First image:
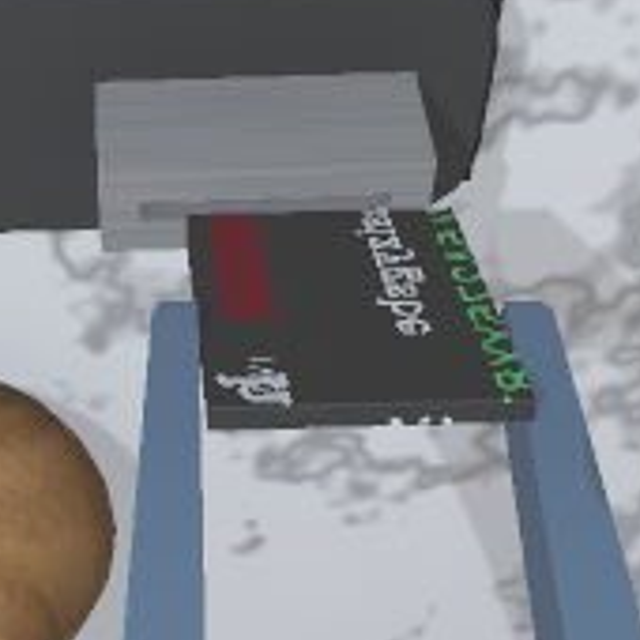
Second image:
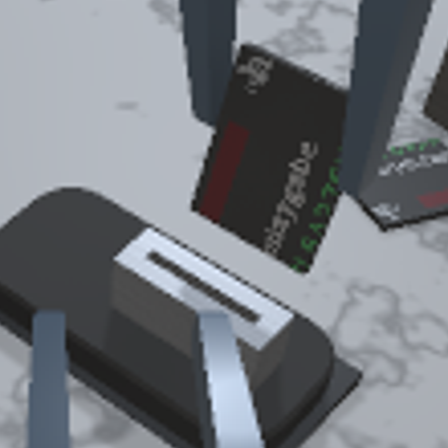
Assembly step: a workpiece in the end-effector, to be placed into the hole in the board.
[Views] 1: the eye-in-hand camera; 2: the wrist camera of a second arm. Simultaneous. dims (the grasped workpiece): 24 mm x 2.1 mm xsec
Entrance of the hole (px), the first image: (265,207)
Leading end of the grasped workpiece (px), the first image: (318,220)
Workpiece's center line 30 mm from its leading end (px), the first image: (367,401)
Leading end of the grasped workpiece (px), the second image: (247,240)
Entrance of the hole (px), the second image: (201,286)
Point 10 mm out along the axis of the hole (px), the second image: (207,248)
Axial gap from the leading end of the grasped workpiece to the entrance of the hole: 0.92 cm
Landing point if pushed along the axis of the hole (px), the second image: (240,274)
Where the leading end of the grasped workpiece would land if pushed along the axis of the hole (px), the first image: (307,153)

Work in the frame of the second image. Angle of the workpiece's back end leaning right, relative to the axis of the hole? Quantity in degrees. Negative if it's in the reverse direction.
8

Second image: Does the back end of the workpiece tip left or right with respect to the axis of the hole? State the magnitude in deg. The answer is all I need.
Right, 8 degrees

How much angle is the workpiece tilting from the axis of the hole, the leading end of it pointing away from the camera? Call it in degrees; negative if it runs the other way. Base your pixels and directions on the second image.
-15

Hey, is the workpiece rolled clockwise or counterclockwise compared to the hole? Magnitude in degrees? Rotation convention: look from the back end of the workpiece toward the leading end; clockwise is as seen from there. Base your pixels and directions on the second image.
Clockwise, 1 degree

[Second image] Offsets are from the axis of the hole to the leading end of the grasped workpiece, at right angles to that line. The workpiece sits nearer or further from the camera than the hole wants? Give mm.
Further, 4.2 mm.

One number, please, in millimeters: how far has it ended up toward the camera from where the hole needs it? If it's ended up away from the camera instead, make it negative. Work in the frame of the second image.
-4.2 mm

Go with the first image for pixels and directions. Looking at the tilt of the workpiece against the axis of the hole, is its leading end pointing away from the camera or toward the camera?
Away

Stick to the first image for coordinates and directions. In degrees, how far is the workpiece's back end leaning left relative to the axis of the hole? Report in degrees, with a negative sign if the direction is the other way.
-2

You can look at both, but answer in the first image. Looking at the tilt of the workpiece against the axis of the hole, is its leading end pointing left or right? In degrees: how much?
Left, 2 degrees
